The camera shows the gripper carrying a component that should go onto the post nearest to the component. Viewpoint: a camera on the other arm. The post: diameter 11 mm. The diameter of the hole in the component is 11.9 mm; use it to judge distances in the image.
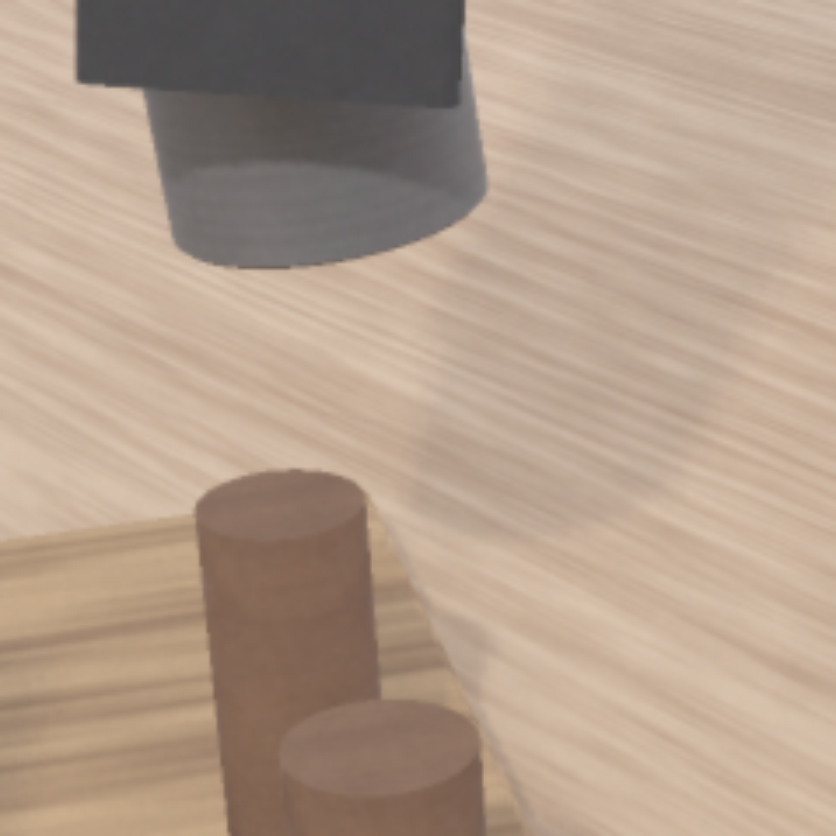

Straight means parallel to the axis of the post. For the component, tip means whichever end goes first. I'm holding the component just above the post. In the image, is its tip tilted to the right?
Yes
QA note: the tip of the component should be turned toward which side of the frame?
Left
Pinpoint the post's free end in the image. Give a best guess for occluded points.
(280, 503)
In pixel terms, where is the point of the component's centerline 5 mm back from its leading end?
(316, 134)
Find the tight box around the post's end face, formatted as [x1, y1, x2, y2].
[194, 469, 365, 539]
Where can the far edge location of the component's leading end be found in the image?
(325, 165)
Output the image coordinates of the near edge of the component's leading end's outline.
(336, 264)
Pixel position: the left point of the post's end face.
(194, 510)
